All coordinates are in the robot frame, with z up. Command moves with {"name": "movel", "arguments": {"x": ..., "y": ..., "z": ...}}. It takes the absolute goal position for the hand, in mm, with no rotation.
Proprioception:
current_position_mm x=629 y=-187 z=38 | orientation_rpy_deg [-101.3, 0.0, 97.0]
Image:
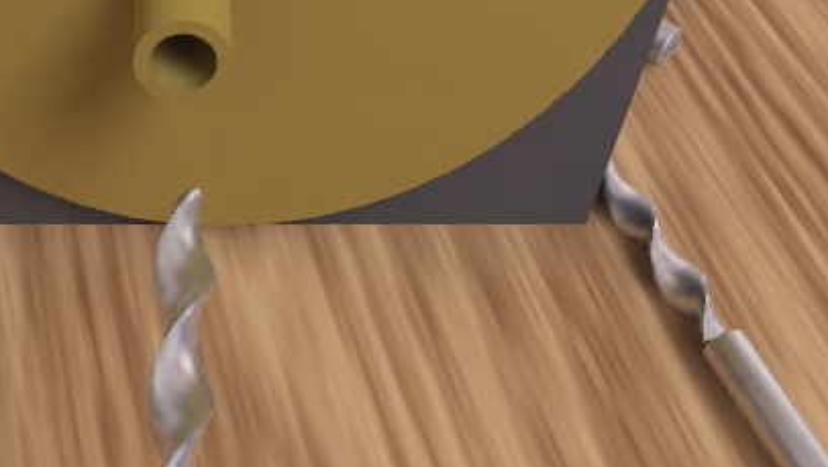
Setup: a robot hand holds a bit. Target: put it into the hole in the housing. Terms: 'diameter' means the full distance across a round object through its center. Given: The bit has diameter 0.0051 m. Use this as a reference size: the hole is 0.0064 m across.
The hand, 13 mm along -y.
{"name": "movel", "arguments": {"x": 629, "y": -200, "z": 38}}
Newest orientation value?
[-101.3, 0.0, 97.0]
